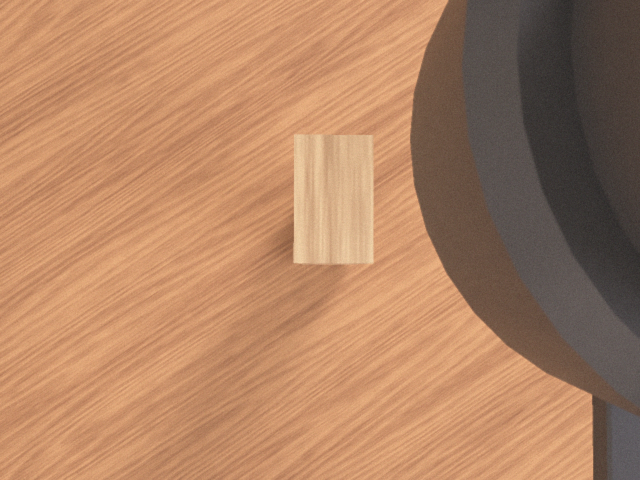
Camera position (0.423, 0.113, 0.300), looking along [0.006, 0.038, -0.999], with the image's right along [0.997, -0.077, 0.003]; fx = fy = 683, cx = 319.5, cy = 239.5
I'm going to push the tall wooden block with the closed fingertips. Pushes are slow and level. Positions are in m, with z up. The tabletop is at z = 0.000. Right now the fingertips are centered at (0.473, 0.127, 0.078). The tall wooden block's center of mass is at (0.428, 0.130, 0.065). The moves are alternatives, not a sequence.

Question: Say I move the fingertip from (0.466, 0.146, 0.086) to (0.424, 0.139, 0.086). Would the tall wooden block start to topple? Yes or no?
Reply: Yes

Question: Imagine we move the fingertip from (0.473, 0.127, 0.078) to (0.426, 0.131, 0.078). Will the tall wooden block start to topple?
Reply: Yes.
